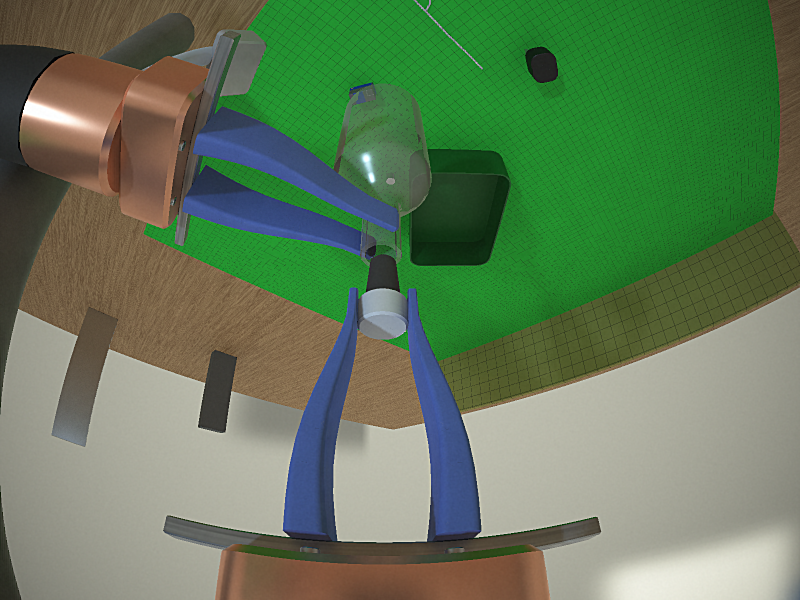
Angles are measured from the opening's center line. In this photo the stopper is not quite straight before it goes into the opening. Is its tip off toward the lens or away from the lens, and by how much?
Away from the lens, 2.2°
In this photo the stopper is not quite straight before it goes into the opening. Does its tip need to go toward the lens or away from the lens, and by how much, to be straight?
Toward the lens, 2.2°
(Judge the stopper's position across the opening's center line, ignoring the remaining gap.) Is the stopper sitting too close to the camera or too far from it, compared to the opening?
Too close
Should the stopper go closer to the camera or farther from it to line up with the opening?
Farther
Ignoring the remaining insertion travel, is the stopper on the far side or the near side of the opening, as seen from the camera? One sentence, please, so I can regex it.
It is on the near side.
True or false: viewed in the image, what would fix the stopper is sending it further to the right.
False
